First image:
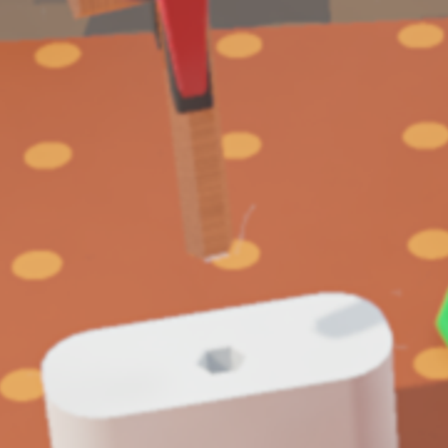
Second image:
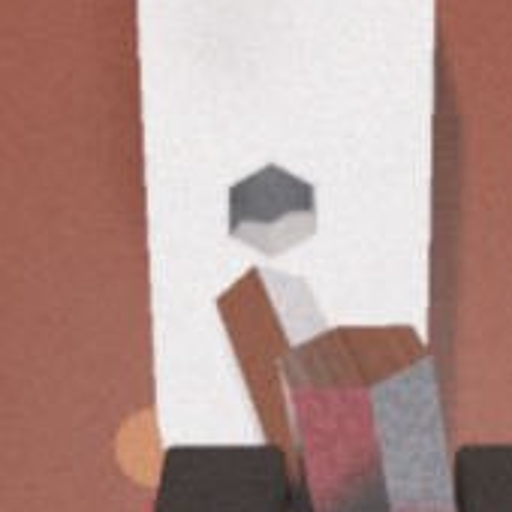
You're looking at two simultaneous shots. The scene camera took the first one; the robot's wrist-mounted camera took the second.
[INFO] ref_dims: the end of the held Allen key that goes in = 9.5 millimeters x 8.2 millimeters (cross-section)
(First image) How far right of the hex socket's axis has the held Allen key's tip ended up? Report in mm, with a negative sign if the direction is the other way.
0
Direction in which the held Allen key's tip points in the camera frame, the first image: [0.07, 0.85, 0.52]
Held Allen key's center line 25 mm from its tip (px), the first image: (196, 130)
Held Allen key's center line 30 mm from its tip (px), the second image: (326, 459)
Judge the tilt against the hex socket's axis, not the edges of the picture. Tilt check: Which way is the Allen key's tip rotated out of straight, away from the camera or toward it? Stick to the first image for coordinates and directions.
The tip is rotated 7° toward the camera.
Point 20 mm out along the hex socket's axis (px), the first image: (213, 274)
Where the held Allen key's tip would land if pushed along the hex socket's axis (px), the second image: (255, 210)
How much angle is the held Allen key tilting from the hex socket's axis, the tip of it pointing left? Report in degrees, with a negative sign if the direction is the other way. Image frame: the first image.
-1
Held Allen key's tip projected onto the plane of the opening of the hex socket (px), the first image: (221, 364)
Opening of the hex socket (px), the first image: (221, 359)
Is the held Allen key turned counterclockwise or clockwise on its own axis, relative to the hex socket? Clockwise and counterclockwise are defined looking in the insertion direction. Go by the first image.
Counterclockwise
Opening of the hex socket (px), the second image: (272, 213)
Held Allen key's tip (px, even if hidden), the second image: (264, 311)
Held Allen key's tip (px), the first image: (210, 250)
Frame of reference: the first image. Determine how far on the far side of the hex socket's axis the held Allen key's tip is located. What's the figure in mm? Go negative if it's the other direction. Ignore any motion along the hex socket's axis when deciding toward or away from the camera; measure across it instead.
-2
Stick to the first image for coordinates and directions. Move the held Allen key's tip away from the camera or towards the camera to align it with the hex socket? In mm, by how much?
Away, 2 mm
